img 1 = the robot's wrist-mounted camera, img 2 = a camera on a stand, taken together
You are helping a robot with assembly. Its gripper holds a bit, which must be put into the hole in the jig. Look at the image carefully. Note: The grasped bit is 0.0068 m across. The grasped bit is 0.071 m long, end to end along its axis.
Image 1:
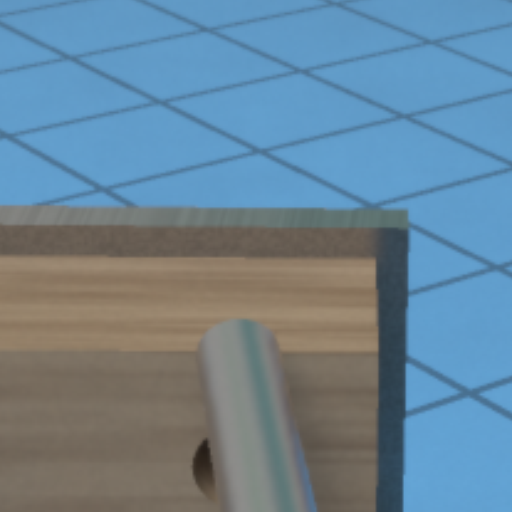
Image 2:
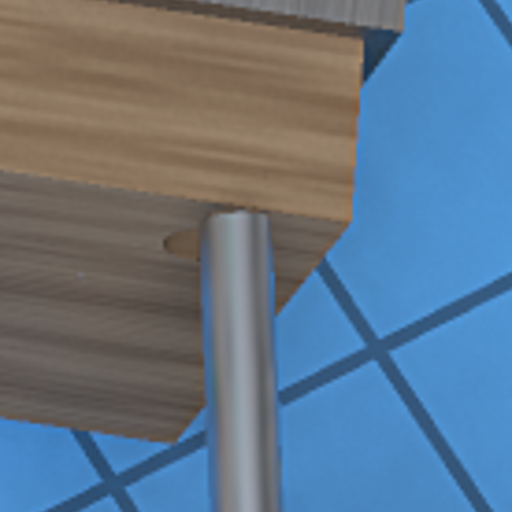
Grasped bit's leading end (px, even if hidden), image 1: (237, 352)
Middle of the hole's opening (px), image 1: (237, 468)
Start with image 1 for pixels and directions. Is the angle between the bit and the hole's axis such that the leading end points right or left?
Left
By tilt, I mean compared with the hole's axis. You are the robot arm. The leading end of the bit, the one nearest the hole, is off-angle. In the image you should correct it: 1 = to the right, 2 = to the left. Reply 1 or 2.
1
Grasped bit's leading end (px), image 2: (234, 216)
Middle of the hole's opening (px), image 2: (202, 245)
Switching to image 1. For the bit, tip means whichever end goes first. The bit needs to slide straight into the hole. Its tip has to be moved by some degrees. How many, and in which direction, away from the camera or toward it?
4 degrees, away from the camera.
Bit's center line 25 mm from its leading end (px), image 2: (244, 467)
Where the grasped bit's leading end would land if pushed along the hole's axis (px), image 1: (238, 344)
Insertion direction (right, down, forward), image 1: [-0.02, -0.48, 0.87]
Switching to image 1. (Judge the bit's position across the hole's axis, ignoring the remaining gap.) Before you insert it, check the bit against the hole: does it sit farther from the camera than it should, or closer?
Closer
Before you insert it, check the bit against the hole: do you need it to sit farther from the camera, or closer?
Farther
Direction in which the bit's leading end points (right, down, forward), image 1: [-0.15, -0.54, 0.82]
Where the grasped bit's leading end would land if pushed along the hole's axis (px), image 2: (235, 203)
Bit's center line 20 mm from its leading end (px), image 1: (263, 485)
